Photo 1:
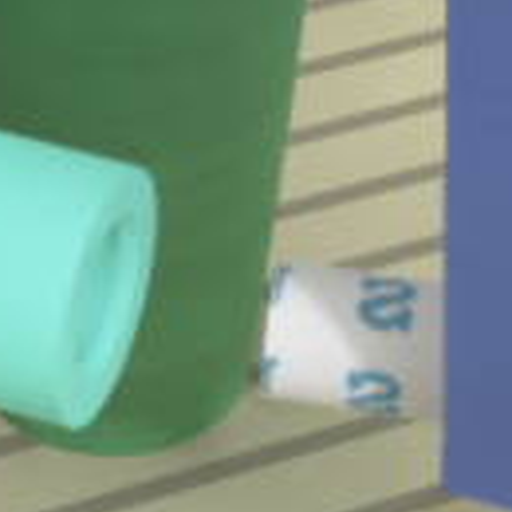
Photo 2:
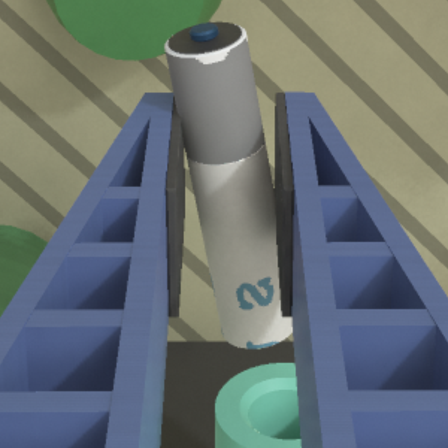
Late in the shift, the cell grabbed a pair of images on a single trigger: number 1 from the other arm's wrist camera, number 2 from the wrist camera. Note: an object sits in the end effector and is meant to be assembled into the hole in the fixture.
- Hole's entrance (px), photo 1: (108, 298)
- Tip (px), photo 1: (269, 327)
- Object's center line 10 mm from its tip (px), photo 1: (400, 346)
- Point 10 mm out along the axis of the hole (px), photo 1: (233, 332)
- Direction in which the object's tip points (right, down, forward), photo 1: [-0.98, -0.14, 0.12]
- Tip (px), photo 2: (259, 327)
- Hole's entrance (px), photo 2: (287, 407)
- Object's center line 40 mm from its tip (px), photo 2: (210, 65)
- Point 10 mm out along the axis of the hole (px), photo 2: (288, 347)
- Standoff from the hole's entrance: 0.012 m
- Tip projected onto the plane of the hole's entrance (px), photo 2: (259, 396)
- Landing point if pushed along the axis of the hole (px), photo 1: (126, 290)
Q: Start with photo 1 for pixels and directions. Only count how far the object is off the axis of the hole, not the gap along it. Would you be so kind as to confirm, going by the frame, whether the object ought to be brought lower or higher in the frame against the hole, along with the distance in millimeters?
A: Lower, 1 mm
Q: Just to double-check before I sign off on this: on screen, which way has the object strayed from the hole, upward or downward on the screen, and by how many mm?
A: Upward, 1 mm
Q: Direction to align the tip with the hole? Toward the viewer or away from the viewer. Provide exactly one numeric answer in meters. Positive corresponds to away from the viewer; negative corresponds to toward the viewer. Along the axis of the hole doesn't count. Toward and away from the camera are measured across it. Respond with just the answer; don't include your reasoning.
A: -0.004
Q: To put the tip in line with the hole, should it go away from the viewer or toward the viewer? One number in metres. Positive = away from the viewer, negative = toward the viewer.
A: -0.004
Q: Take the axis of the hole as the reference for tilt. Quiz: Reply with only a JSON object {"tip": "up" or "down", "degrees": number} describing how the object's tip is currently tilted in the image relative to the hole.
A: {"tip": "down", "degrees": 7}
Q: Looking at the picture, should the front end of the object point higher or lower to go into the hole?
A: higher
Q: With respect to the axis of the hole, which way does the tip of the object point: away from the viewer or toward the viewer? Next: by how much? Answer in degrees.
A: Toward, 7 degrees
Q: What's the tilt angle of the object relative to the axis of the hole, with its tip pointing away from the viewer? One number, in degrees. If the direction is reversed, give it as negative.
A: -7
